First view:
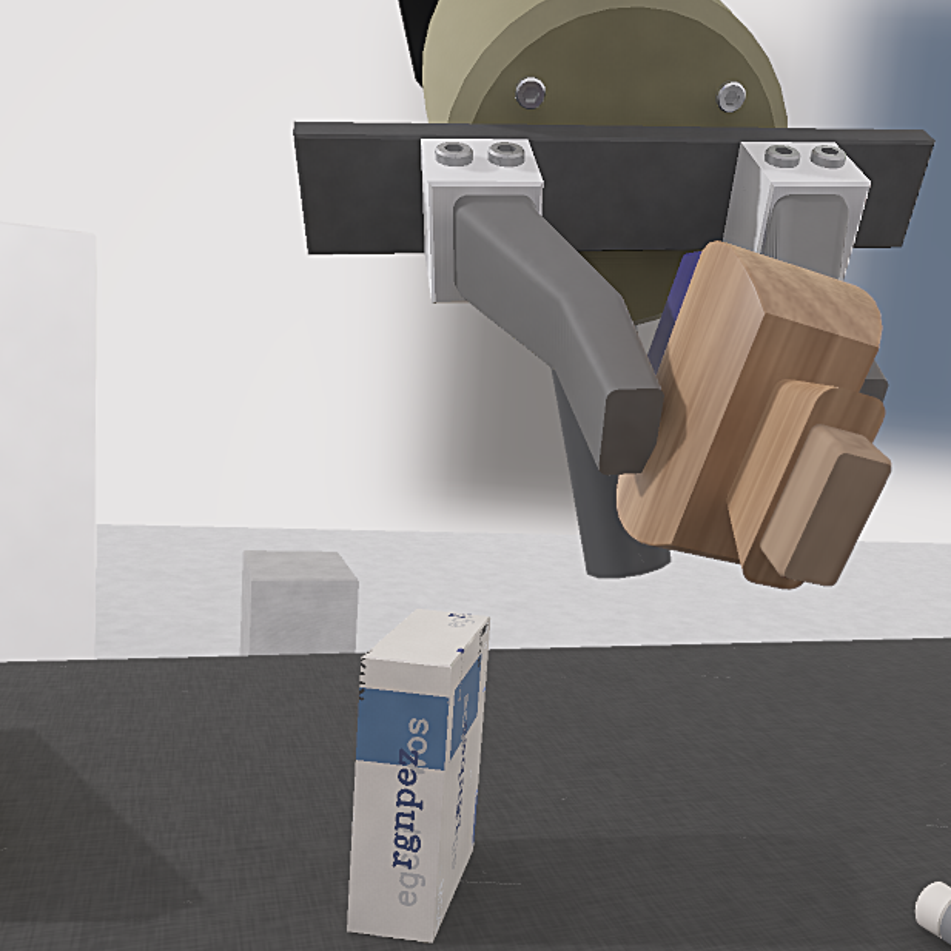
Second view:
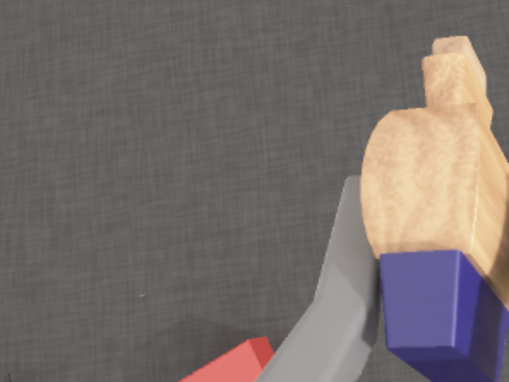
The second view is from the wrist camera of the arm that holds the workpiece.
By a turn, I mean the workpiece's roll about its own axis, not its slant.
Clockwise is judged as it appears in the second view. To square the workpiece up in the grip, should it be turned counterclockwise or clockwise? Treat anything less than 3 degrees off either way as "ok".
Clockwise
